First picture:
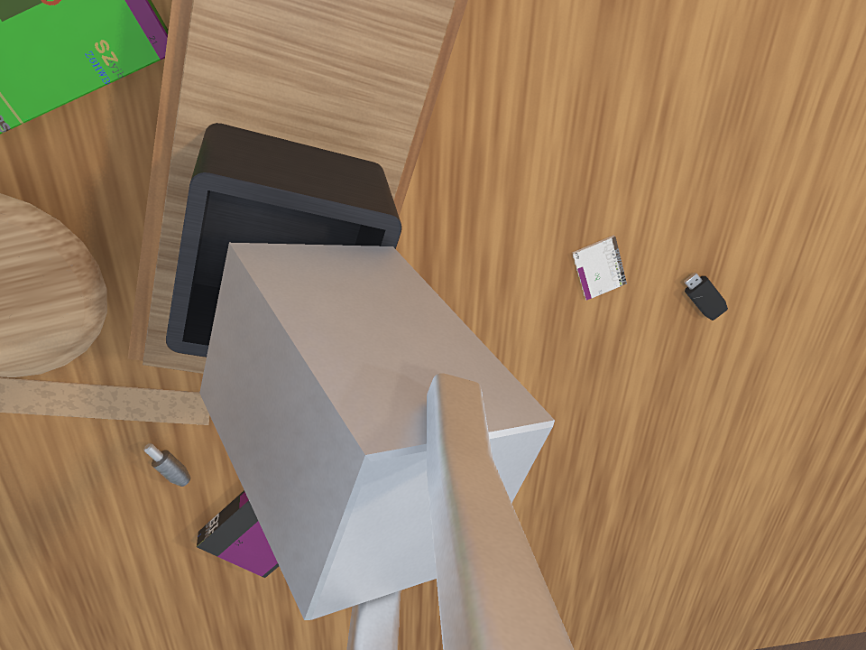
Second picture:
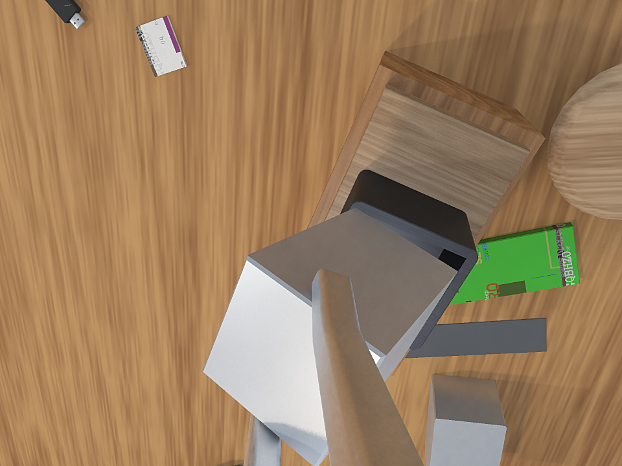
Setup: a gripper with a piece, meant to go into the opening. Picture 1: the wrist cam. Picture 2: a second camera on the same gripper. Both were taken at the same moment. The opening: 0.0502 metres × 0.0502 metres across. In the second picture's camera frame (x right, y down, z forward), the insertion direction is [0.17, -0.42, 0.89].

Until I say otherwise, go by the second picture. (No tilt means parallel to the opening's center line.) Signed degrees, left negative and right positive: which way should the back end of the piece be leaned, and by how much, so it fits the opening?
+20°
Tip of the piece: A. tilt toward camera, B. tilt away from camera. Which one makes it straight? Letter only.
A
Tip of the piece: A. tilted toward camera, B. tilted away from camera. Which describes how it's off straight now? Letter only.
B
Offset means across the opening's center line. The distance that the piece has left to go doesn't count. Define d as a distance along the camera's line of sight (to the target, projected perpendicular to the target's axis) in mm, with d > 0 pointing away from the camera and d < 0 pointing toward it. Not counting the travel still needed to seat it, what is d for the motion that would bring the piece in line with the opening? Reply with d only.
4.2
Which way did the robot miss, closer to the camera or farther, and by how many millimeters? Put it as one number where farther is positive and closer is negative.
-4.2 mm
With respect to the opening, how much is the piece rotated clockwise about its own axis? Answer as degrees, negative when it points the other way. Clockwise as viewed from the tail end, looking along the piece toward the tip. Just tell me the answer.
0
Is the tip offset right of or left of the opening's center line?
left
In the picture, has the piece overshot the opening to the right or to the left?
It has overshot to the left.
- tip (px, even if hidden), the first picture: (296, 317)
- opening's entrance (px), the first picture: (281, 286)
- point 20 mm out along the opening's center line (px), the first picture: (281, 323)
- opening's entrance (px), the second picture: (387, 280)
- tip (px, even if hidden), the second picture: (379, 284)
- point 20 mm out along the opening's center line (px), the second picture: (386, 304)
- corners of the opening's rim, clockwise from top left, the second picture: (359, 211), (466, 258), (413, 341), (316, 299)
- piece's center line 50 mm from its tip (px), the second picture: (325, 329)
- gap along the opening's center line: 11.1 mm
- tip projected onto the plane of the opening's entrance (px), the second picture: (380, 271)
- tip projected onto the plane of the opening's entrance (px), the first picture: (295, 297)
